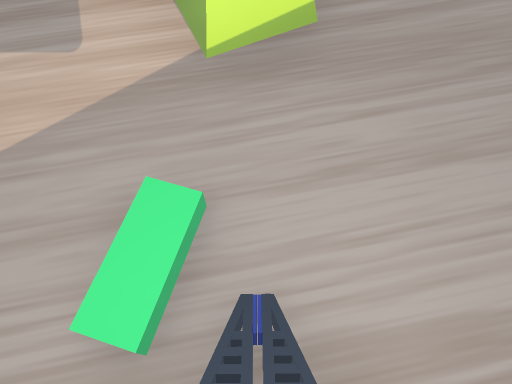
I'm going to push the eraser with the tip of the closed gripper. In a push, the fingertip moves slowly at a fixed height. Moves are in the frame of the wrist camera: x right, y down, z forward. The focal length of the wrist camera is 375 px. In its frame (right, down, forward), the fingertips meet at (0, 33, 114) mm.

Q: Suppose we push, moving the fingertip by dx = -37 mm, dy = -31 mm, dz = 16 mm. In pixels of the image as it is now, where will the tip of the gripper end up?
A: (150, 198)

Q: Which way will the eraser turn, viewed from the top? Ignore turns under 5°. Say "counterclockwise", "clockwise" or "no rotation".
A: counterclockwise

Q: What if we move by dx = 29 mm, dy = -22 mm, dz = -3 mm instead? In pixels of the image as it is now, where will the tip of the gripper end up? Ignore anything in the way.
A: (353, 230)
